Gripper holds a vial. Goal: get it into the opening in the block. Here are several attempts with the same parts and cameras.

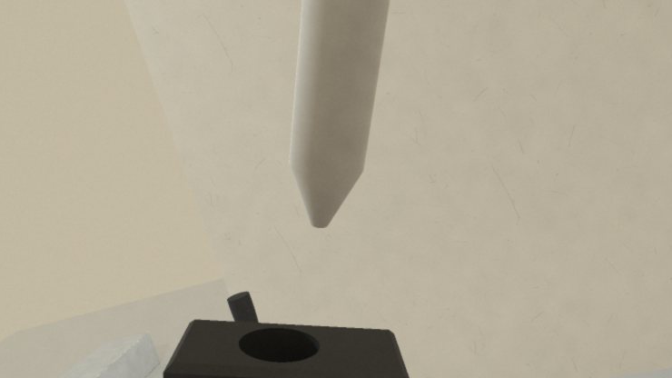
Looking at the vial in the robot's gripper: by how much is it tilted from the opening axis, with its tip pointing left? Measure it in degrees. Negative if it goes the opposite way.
2.7

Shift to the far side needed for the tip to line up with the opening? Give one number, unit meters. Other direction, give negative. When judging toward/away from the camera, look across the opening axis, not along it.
-0.0127

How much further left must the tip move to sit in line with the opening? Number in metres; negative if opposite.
0.0067

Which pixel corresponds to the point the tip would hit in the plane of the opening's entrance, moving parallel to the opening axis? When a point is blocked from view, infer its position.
(313, 320)

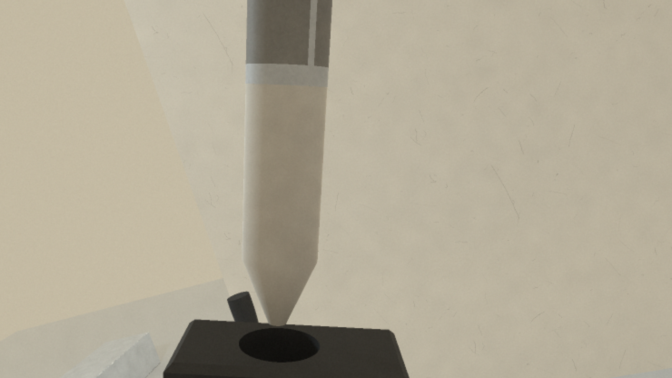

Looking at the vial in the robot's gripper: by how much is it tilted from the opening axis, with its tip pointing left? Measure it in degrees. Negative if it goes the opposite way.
0.0

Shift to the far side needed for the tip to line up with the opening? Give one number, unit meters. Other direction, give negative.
-0.0039

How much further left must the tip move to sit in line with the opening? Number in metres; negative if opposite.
-0.0006

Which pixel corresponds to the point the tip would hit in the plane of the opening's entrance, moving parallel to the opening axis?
(276, 335)

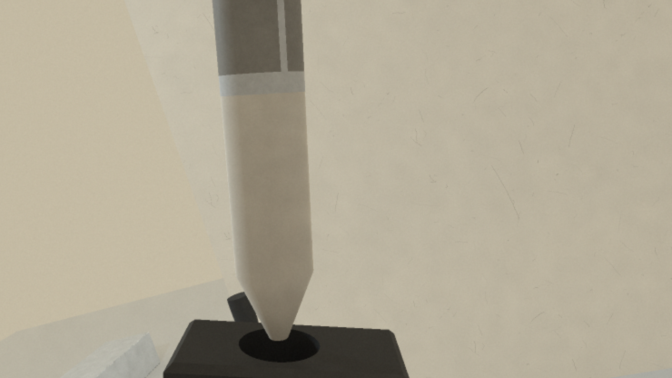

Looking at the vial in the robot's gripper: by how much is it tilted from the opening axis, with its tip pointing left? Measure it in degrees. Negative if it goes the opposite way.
-5.6

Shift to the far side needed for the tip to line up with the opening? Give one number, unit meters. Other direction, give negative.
-0.0001

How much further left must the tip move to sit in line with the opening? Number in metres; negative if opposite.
-0.0001

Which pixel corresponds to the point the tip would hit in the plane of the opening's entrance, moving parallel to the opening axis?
(278, 343)

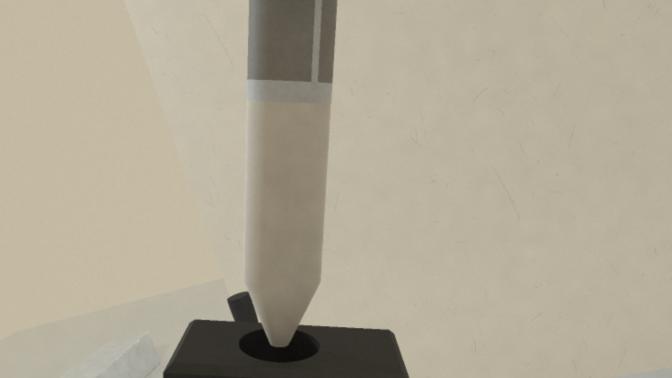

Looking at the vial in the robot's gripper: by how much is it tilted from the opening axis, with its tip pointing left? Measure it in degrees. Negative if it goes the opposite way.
0.0

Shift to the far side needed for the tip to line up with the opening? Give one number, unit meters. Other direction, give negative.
0.0000

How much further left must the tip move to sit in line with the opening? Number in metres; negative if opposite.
0.0000

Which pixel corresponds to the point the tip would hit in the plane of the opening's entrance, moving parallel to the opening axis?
(279, 344)
